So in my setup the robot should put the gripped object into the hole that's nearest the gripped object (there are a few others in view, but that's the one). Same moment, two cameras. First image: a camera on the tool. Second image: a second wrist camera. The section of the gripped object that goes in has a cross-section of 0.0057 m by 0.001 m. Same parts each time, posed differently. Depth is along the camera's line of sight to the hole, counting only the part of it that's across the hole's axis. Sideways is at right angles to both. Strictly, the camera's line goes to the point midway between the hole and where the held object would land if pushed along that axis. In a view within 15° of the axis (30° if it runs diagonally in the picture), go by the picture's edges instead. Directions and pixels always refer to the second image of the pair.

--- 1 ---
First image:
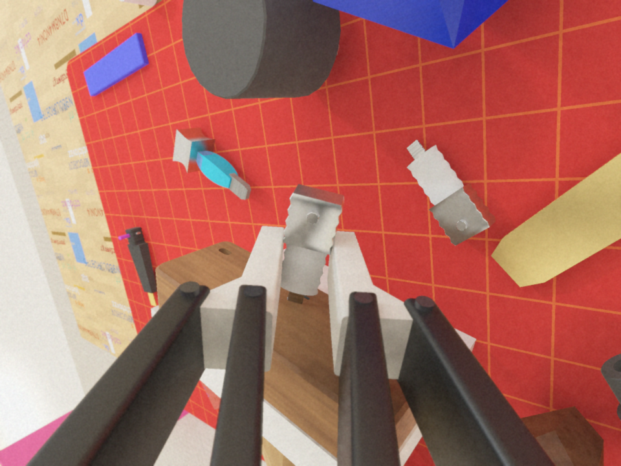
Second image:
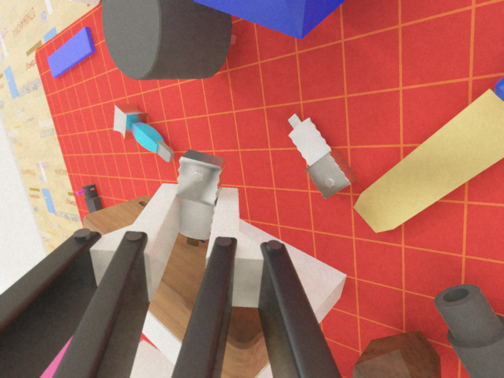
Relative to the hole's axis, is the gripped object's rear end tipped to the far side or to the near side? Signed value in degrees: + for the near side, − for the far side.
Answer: 4

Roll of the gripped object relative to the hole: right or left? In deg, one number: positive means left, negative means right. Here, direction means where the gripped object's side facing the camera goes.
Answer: -30

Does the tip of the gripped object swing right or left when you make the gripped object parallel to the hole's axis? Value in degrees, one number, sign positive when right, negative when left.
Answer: 5
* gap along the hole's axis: 0.4 mm

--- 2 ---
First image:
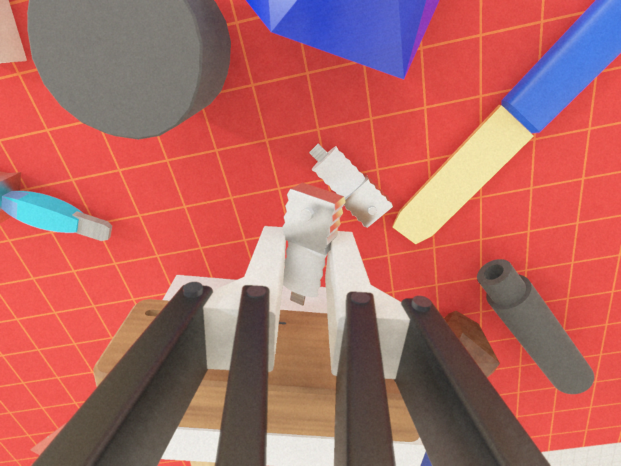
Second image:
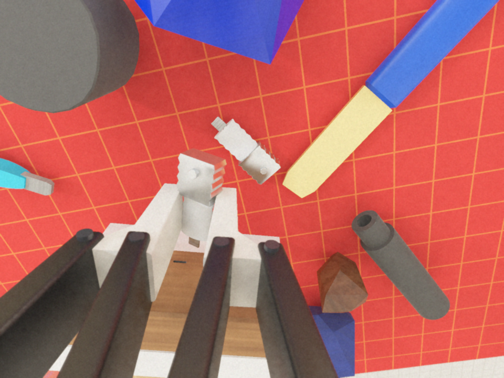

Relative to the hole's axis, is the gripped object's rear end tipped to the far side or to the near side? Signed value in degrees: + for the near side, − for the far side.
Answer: 1

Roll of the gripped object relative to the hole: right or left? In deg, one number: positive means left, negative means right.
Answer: 26

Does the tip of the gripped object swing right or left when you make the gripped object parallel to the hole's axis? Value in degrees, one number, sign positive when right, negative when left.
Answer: 4
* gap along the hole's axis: 9.7 mm

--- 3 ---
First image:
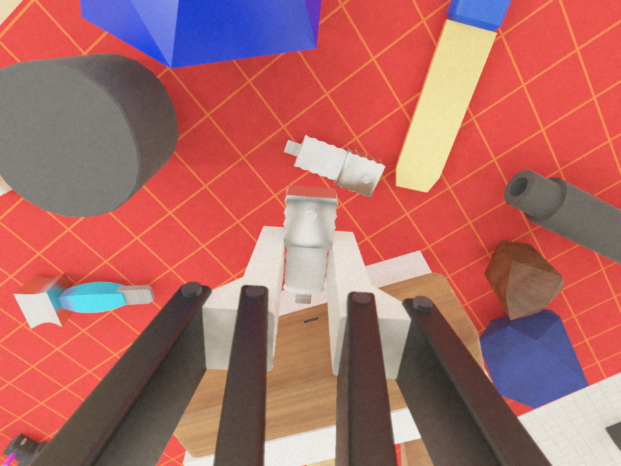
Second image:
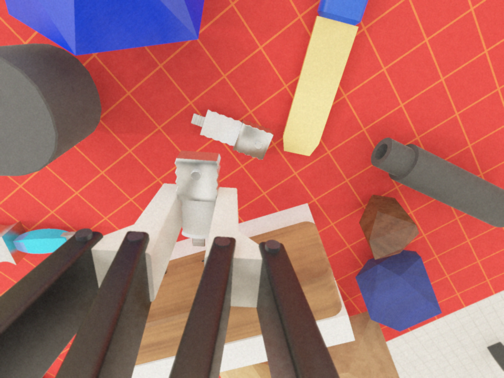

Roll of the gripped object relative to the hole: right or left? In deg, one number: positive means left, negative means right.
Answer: 1

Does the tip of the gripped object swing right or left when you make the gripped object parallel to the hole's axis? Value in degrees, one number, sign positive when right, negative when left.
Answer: 21
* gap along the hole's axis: 10.1 mm

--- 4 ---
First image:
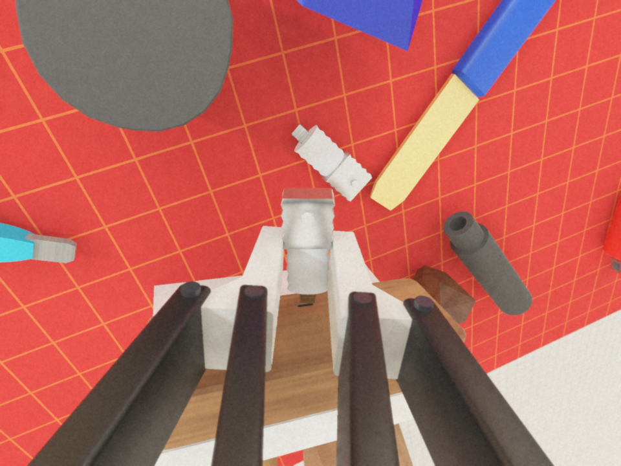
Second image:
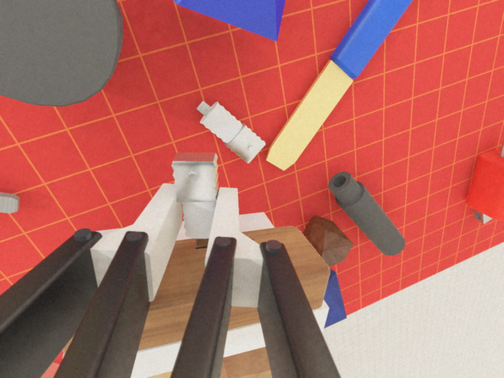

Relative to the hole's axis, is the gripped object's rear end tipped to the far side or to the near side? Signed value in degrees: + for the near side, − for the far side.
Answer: 1

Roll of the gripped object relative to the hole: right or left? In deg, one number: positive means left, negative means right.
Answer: 19

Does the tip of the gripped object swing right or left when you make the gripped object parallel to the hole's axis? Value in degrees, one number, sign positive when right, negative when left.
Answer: -4
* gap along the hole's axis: 2.8 mm
